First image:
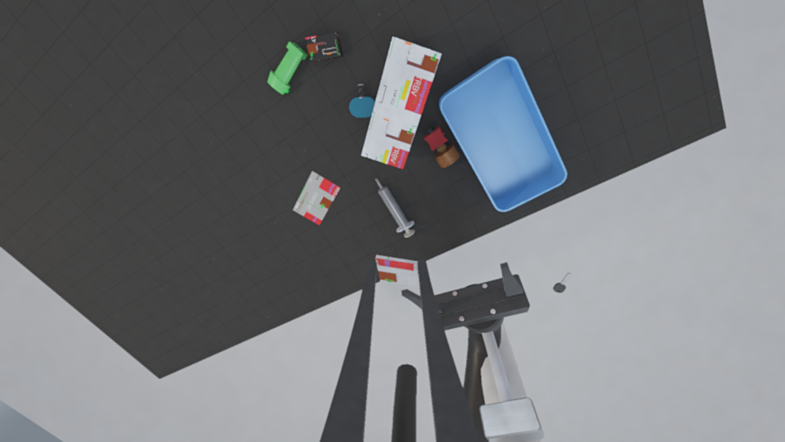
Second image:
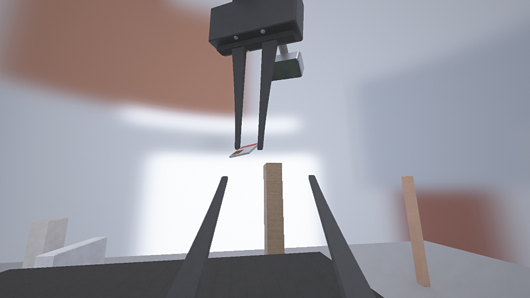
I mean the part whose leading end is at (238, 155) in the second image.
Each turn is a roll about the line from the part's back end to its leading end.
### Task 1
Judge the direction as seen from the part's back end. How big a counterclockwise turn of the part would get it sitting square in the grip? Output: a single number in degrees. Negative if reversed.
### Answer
12
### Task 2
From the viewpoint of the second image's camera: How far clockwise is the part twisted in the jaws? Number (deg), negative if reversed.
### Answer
-12
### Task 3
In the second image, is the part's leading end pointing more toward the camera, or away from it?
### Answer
Toward
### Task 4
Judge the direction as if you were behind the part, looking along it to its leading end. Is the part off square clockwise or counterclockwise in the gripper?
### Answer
Clockwise
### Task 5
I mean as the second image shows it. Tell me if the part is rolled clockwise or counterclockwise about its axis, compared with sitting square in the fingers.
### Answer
Counterclockwise
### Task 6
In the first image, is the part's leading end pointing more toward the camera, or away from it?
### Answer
Away
